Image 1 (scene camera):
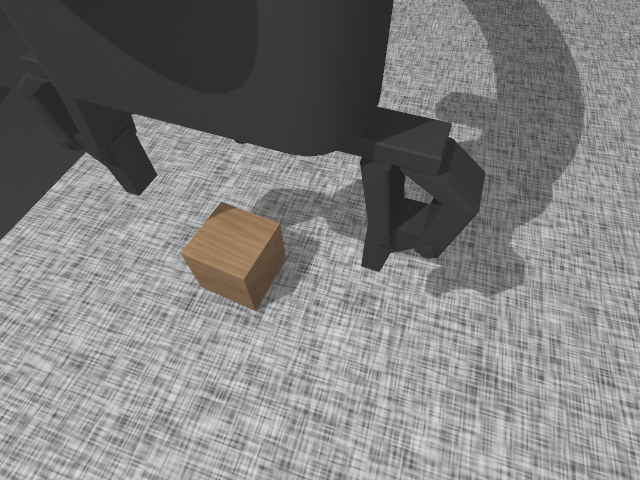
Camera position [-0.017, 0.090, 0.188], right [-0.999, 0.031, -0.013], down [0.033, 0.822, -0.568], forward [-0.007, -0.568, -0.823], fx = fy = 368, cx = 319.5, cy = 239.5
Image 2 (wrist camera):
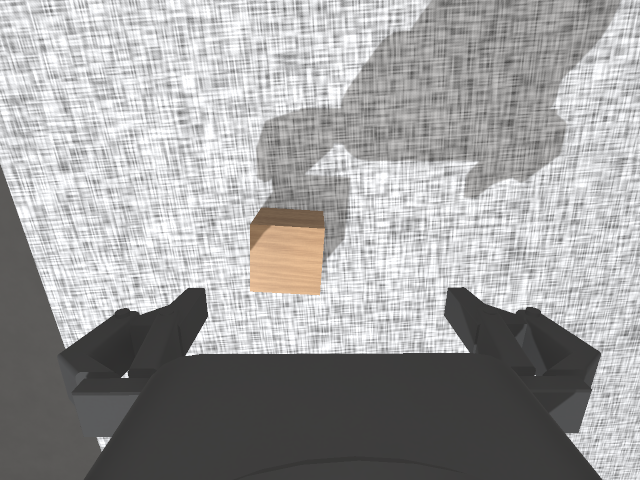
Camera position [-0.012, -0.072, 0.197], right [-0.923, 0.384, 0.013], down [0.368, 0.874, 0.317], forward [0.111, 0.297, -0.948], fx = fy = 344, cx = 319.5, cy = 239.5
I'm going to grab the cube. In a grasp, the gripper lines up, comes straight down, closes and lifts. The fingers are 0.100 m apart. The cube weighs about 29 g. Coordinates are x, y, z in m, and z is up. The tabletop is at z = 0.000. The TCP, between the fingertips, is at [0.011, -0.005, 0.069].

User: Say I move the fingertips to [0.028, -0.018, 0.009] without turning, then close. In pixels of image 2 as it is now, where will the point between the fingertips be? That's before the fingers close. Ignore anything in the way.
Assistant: [286, 244]

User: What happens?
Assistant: It's held firmly, and lifts cleanly.

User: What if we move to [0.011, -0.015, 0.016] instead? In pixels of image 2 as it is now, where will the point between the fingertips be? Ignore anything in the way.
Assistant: [316, 240]

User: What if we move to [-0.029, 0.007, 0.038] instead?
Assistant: [407, 265]

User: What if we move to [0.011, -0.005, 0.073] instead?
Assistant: [327, 307]
